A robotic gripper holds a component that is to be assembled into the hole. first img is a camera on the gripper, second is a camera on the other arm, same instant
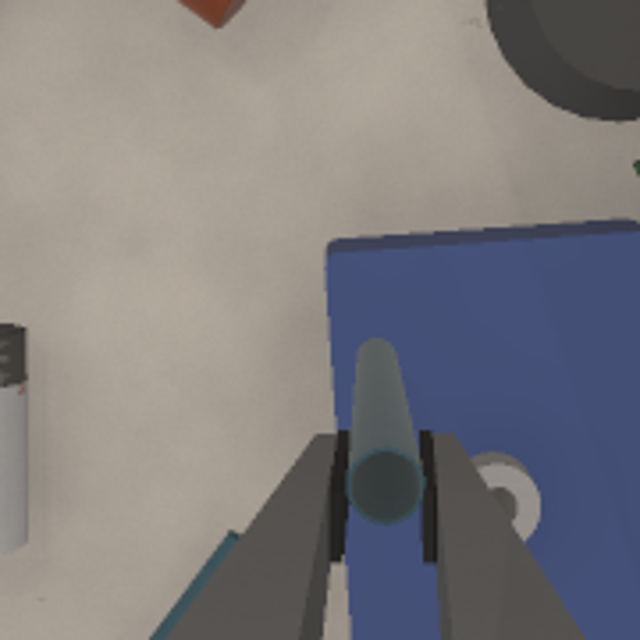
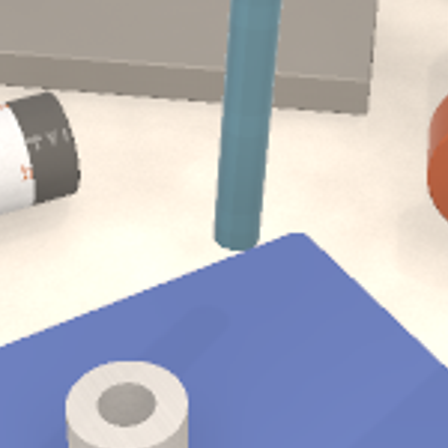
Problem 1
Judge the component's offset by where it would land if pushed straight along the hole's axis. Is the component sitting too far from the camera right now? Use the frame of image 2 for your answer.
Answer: Yes
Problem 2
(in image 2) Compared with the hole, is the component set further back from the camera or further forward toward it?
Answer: Further back
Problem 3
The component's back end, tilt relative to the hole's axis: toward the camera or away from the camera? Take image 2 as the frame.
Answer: away
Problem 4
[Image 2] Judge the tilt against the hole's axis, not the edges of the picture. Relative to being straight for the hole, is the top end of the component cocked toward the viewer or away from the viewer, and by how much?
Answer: Away from the viewer, 3°
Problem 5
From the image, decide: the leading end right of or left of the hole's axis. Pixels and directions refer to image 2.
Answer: right
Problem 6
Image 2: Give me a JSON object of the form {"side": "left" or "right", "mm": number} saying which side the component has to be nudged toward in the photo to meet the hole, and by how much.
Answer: {"side": "left", "mm": 18.3}
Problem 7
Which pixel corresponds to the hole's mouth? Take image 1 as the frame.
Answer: [496, 507]
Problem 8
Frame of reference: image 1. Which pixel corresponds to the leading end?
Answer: [376, 357]
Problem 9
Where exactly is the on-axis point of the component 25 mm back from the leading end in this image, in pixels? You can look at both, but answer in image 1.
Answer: [377, 369]
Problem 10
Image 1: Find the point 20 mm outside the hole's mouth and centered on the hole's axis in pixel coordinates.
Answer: [507, 534]
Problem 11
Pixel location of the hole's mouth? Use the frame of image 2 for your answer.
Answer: [126, 404]
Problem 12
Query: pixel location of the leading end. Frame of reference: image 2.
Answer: [236, 237]
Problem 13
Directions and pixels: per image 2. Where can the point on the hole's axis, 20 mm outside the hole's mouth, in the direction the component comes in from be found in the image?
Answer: [121, 305]
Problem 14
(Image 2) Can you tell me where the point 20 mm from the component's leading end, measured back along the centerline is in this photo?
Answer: [244, 140]
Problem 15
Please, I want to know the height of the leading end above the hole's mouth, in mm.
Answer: 2.5 mm
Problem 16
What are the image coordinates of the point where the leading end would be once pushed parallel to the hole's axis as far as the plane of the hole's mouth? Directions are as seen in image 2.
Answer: [236, 248]
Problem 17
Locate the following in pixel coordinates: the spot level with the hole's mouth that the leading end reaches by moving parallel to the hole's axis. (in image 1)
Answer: [376, 355]
